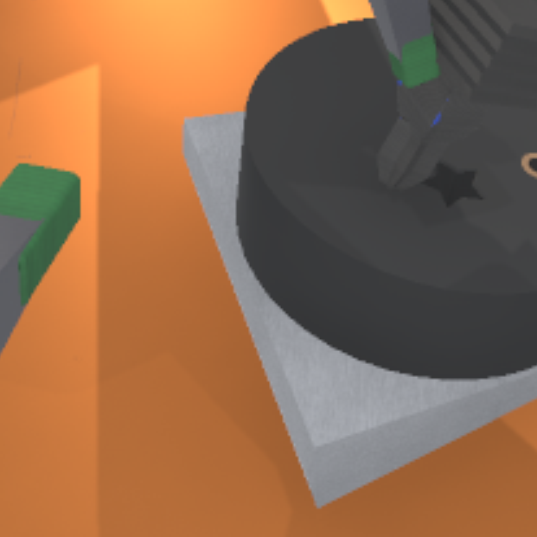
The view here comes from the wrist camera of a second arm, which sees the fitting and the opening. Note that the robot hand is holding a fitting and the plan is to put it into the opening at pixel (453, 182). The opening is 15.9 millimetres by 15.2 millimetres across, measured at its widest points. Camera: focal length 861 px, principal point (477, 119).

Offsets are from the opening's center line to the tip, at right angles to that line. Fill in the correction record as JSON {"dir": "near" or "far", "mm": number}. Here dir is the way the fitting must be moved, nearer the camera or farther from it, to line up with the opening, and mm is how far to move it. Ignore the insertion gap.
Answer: {"dir": "far", "mm": 7.4}
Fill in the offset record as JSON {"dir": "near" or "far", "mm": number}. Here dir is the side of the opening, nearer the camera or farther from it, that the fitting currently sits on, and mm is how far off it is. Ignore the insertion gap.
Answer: {"dir": "near", "mm": 7.4}
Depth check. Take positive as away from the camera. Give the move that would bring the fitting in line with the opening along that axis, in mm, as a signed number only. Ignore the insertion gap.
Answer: +7.4
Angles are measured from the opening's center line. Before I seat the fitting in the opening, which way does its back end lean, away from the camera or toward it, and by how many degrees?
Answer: Away from the camera, by 11 degrees.
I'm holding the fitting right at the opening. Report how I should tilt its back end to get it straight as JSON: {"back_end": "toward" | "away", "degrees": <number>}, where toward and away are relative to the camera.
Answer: {"back_end": "toward", "degrees": 11}
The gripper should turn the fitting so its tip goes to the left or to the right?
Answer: So the tip goes to the right.
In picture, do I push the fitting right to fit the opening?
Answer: Yes
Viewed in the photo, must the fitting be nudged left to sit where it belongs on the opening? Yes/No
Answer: No
